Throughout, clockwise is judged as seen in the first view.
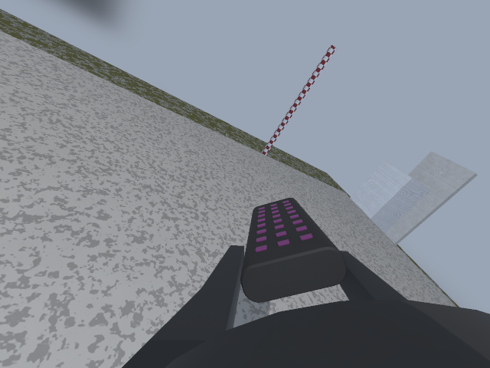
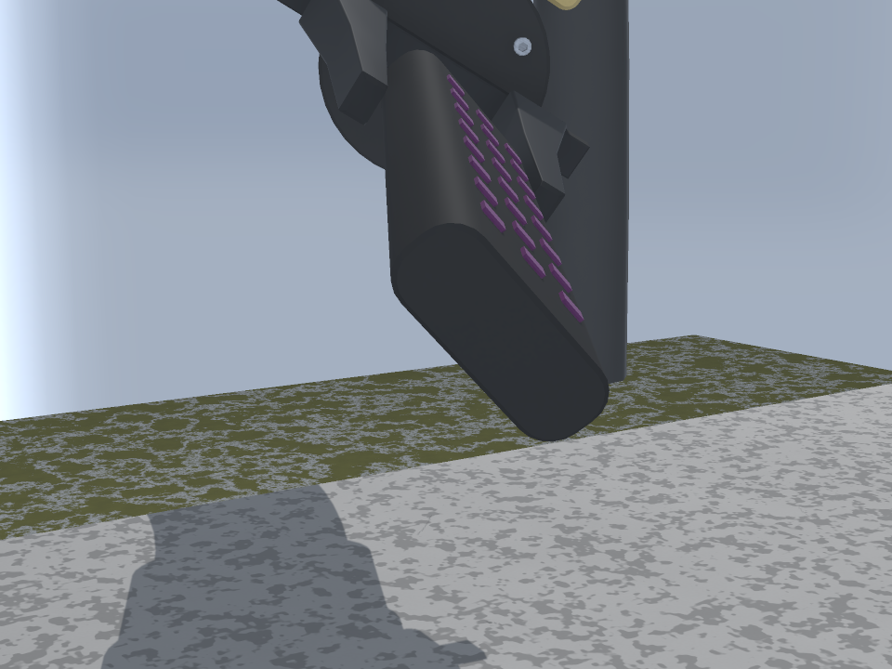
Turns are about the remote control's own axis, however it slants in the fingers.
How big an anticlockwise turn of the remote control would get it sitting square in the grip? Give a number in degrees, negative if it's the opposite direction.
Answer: -18

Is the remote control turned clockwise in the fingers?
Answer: no
